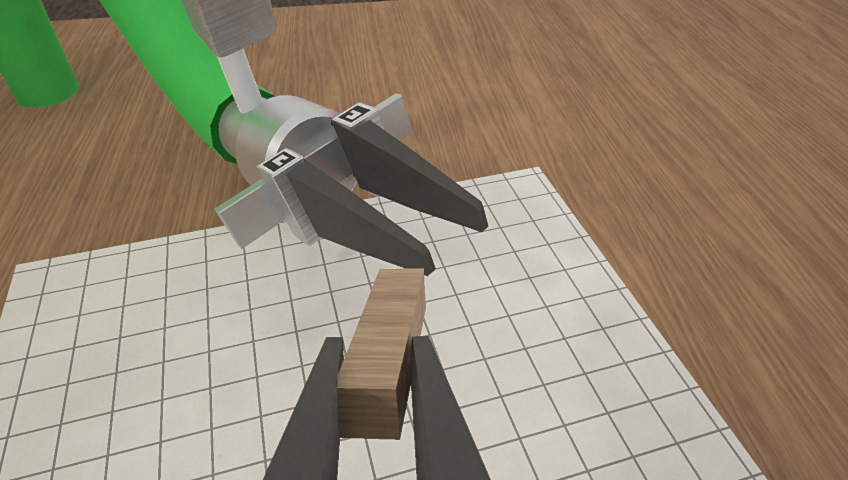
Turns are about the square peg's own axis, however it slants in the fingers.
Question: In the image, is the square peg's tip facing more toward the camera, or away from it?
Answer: away
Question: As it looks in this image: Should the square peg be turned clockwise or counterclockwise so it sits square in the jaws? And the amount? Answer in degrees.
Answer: clockwise, 5 degrees
